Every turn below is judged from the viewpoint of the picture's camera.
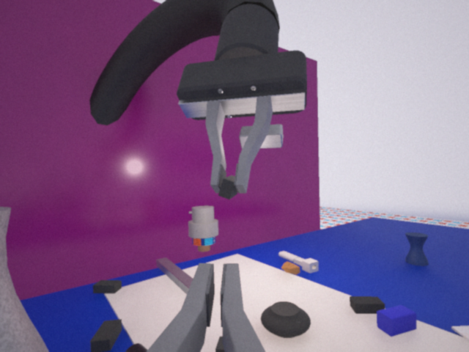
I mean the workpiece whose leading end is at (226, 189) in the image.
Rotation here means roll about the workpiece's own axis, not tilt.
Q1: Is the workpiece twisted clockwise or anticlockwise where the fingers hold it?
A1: Clockwise
